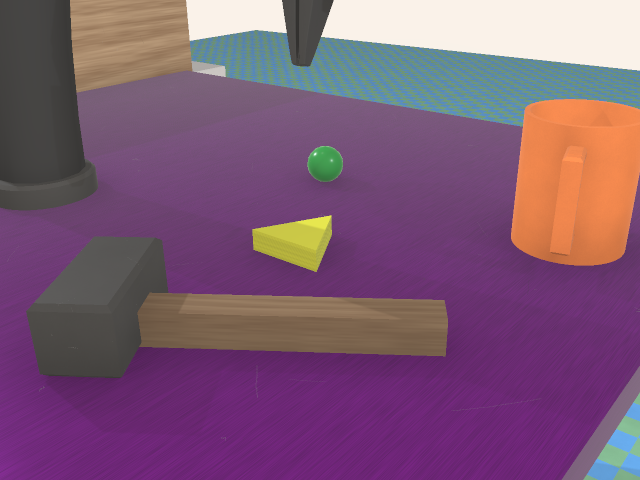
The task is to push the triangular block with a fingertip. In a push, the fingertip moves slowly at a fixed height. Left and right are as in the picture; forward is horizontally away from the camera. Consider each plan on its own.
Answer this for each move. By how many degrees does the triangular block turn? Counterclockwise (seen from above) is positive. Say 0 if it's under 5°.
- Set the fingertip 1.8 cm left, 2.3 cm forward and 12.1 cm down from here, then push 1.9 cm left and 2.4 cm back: 15
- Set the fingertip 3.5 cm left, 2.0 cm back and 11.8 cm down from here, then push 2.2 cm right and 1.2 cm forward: 0
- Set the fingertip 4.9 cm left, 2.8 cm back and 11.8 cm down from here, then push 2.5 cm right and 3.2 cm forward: -27
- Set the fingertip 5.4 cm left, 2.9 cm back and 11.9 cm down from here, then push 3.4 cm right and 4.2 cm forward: -42
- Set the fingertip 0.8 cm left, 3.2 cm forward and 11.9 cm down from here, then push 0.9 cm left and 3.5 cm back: 28
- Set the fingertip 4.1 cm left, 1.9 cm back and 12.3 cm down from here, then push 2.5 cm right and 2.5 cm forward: -43
